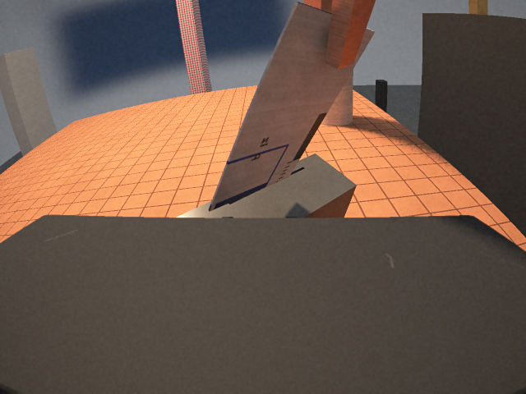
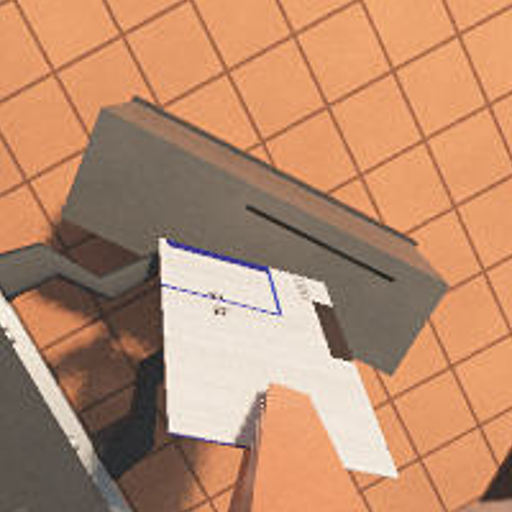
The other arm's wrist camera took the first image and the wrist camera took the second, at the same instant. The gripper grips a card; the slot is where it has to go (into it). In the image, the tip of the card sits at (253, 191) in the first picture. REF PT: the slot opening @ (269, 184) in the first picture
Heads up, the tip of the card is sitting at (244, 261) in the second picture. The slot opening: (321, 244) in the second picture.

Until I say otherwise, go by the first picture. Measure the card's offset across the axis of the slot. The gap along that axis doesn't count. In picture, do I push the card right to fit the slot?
Yes

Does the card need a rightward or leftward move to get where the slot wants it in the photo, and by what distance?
Rightward, 7.9 mm

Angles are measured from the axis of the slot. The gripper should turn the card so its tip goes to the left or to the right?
So the tip goes to the right.

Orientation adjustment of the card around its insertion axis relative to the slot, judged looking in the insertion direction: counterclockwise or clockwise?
clockwise

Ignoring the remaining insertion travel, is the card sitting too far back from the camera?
No.

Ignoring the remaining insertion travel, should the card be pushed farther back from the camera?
Yes.
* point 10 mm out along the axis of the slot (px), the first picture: (271, 170)
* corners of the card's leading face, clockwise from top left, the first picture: (210, 209), (286, 177), (287, 178), (211, 210)
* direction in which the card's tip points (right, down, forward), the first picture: [-0.37, 0.65, 0.66]
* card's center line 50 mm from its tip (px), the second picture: (266, 358)
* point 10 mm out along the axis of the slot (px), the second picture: (324, 251)
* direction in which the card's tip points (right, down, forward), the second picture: [-0.10, -0.64, 0.76]
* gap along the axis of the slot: 16.0 mm
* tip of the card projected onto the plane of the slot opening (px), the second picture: (245, 250)
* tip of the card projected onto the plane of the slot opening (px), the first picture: (252, 214)

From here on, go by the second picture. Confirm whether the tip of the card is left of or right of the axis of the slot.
left

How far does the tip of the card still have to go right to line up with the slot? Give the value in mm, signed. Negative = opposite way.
25.0
